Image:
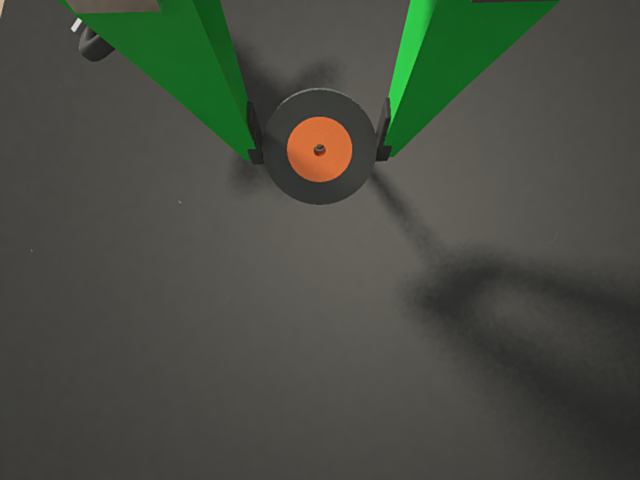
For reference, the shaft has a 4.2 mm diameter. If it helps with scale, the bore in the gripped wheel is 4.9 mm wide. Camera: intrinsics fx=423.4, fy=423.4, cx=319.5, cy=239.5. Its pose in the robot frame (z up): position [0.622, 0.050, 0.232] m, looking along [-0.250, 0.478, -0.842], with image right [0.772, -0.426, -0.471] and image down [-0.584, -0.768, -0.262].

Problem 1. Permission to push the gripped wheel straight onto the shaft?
Yes. It's lined up and straight, so slide it straight on.

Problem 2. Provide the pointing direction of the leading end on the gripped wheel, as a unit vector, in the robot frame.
[0.00, 0.75, -0.66]

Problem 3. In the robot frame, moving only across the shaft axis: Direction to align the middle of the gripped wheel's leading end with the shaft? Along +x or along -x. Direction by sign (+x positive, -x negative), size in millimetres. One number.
0

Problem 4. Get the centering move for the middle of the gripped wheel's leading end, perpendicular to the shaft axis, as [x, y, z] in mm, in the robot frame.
[0.2, 0.2, 0.2]

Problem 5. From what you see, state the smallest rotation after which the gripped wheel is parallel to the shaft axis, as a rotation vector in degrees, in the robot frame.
[0, 0, 0]

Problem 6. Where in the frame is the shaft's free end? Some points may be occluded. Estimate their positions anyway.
(319, 144)

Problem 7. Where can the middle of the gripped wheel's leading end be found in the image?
(319, 145)

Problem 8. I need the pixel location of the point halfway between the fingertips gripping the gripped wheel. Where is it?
(319, 154)

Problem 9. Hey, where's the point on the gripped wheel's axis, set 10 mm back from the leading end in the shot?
(319, 150)

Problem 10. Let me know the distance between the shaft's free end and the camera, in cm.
17.8 cm

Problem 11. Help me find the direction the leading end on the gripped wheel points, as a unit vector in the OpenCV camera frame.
[-0.01, -0.40, 0.92]

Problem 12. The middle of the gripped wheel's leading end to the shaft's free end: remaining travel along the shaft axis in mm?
Unclear when looking along the axis: probably 0 to 8 mm. A side view would help.

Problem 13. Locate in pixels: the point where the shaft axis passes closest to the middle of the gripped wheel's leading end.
(319, 144)

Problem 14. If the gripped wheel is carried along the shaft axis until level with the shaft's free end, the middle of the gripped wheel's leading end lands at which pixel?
(319, 145)

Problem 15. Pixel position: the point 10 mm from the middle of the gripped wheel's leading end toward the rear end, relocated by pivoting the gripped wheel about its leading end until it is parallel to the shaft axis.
(319, 150)
